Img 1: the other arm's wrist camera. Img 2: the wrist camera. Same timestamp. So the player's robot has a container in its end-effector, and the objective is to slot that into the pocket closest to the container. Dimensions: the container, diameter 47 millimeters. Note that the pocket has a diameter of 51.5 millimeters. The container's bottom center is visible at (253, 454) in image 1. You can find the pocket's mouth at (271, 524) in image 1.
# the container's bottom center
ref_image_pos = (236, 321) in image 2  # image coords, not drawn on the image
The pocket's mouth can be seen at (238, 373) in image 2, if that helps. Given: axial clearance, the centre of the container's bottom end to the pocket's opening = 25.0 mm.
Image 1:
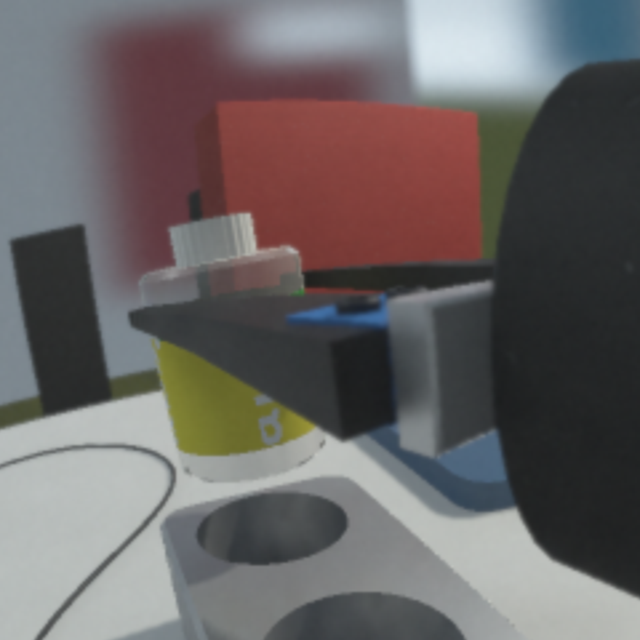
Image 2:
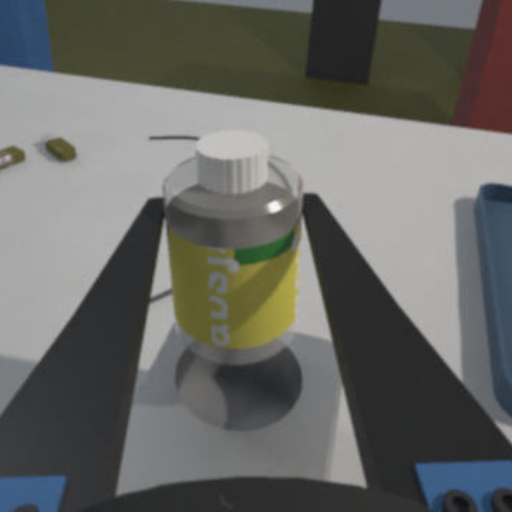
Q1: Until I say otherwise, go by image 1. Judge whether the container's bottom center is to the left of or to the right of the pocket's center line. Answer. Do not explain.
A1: Left
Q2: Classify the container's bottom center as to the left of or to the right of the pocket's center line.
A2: Left
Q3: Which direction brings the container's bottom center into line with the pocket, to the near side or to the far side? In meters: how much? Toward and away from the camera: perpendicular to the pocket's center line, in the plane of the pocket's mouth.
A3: Near side, 0.002 m
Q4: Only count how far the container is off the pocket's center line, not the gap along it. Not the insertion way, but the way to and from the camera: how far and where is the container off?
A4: 2 mm too far from the camera
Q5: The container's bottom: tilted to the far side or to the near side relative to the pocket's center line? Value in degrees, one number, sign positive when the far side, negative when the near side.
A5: -1
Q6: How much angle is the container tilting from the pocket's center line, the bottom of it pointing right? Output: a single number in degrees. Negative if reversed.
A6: 4
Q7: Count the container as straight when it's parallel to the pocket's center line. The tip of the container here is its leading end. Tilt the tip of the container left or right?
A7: Left
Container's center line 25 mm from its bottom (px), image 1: (239, 380)
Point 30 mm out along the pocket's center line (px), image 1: (262, 440)
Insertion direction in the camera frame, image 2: [-0.04, 0.87, 0.49]
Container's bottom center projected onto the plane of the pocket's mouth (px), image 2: (234, 366)
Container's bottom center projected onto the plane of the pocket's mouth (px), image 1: (261, 522)
